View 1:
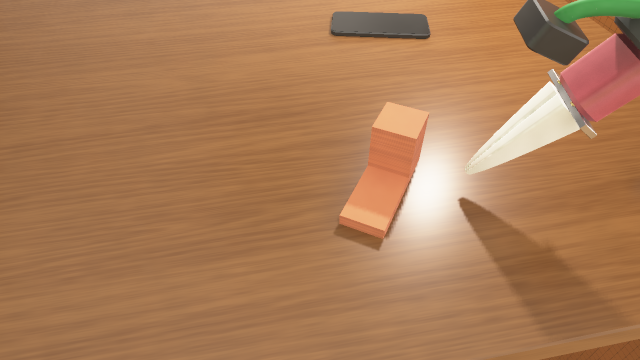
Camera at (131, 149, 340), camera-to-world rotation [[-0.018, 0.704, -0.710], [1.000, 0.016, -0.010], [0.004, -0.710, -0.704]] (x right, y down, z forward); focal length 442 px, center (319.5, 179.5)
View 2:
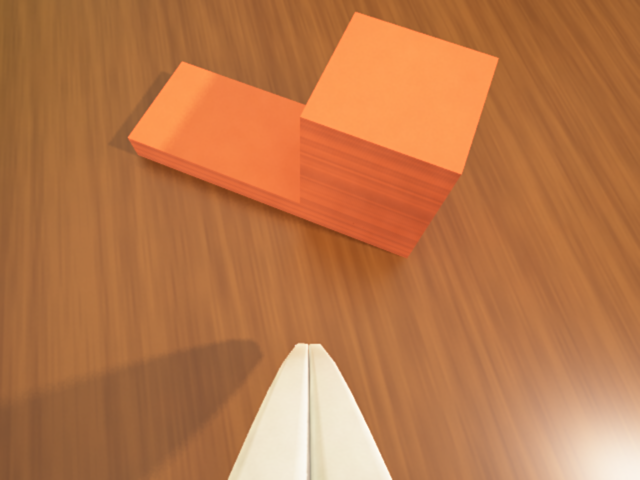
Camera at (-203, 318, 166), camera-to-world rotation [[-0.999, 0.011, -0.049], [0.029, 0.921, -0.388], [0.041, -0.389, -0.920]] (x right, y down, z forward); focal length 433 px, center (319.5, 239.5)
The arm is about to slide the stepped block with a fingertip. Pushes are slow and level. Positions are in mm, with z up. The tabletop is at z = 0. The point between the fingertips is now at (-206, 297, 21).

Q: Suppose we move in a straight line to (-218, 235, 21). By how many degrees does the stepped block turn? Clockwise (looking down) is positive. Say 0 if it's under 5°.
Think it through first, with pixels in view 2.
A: The push goes from (308, 350) to (336, 186).
In view 2, it goes mostly up.
The center of mass is at (344, 146). Projected to the push's height, it's at (343, 153).
The push's line passes through the center of mass.
Pushing up, through the center of mass, slides it with almost no turn.
Answer: 0
